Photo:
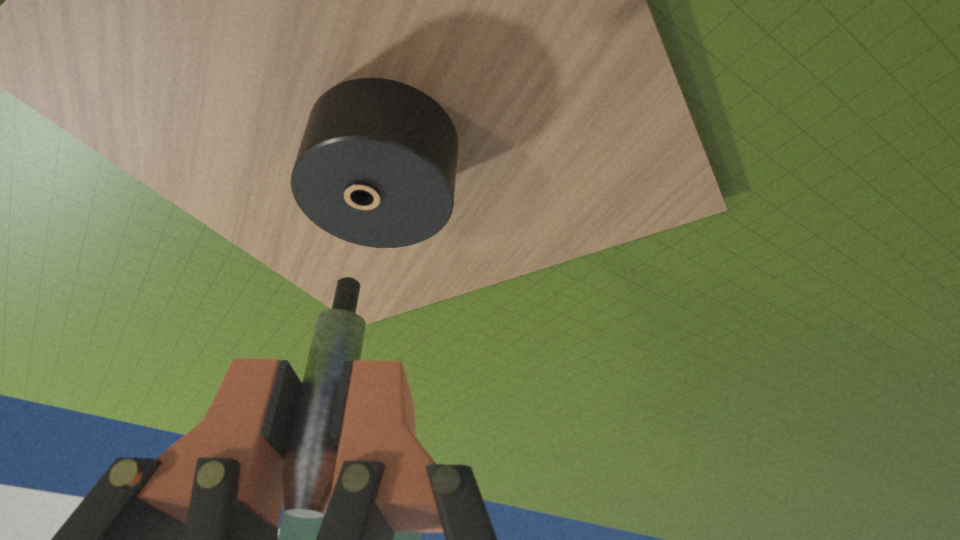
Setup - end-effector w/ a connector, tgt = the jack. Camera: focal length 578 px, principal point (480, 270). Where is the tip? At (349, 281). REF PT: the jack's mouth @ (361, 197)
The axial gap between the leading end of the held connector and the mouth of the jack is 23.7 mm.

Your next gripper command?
Shift the connector 1.0 mm to the left and 3.2 mm toward the viewer. Then push it straight in.
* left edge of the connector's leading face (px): (341, 279)
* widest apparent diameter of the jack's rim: 25 px
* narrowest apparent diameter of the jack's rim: 16 px
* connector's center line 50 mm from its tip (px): (306, 503)
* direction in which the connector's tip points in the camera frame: [0.03, -0.82, 0.58]
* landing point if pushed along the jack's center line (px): (364, 206)
